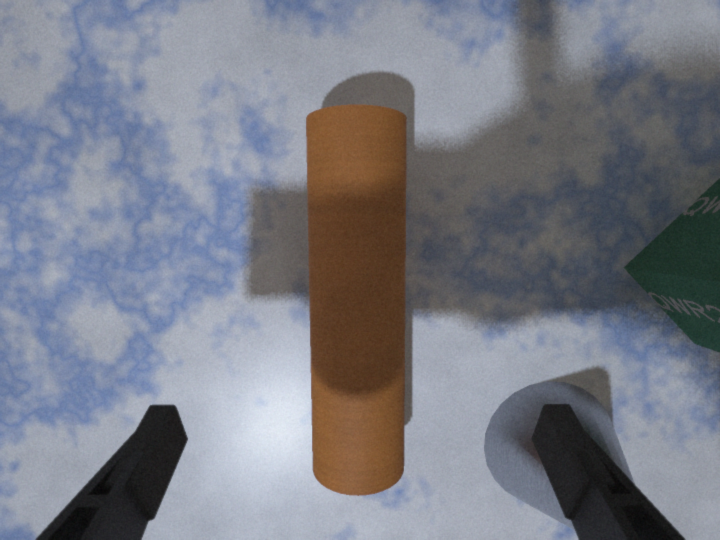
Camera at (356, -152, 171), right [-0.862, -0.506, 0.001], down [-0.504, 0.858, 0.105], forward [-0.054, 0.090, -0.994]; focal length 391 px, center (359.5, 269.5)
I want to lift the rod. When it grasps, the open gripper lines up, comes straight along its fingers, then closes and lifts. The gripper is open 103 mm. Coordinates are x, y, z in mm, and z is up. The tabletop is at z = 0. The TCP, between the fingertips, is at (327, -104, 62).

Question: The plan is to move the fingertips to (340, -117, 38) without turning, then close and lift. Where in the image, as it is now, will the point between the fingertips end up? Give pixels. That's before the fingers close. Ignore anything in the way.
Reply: (347, 338)

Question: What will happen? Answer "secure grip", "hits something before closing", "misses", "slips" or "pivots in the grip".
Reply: slips
